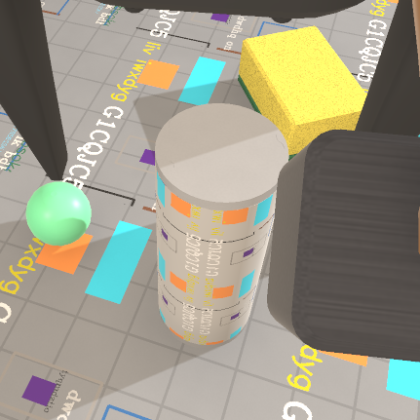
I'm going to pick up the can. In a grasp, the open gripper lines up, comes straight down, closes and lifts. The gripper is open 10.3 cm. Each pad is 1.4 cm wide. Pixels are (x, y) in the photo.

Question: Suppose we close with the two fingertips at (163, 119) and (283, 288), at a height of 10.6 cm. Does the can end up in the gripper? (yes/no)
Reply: yes
